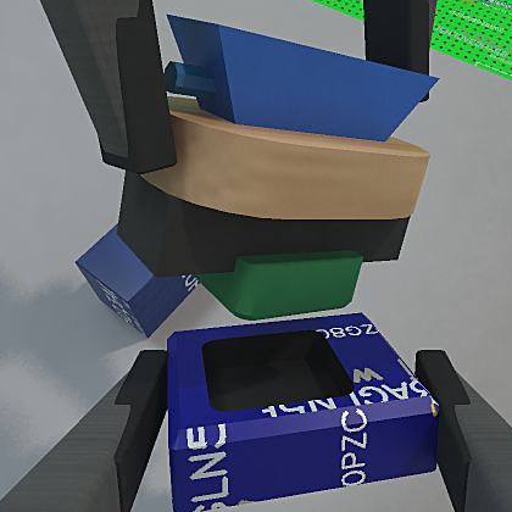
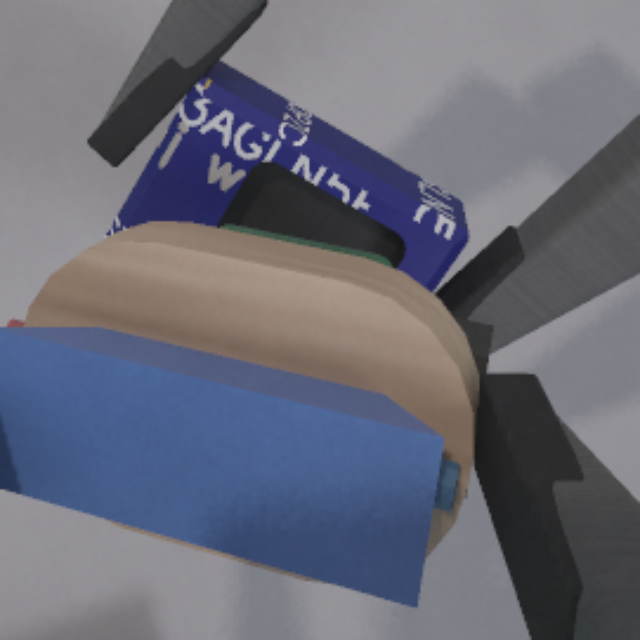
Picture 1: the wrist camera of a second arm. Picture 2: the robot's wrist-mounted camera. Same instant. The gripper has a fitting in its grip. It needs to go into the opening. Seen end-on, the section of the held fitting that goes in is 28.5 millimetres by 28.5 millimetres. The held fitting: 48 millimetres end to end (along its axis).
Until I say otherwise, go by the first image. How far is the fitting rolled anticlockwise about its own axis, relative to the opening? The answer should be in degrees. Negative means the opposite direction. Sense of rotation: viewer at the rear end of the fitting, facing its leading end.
24

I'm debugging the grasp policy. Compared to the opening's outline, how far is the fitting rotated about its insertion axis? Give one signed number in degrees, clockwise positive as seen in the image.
-24°

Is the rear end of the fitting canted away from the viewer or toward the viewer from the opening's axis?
Toward

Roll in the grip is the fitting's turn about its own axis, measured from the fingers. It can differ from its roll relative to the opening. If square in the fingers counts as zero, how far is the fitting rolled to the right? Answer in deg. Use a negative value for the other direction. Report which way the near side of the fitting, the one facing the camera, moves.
-6

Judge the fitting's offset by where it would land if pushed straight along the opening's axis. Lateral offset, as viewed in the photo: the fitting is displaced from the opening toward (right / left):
Left
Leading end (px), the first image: (262, 282)
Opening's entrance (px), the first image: (273, 365)
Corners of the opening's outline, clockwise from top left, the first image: (200, 341), (320, 328), (359, 394), (210, 414)
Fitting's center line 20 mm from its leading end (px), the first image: (283, 192)
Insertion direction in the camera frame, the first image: [0.00, 0.97, 0.24]
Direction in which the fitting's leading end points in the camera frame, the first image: [-0.22, 0.94, 0.26]
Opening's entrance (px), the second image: (293, 267)
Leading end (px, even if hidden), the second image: (292, 327)
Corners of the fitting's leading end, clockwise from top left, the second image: (219, 224), (394, 259), (367, 433), (197, 391)
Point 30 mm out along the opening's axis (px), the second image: (275, 354)
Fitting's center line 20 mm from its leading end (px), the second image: (259, 372)
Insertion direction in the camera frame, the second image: [0.13, -0.24, 0.96]
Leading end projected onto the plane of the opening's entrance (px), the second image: (302, 273)
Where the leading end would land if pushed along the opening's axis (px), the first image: (264, 365)

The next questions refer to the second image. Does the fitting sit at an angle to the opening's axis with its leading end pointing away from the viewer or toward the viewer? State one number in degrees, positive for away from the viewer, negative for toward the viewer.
8

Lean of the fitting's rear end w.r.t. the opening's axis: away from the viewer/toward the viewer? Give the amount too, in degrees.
Toward, 8 degrees
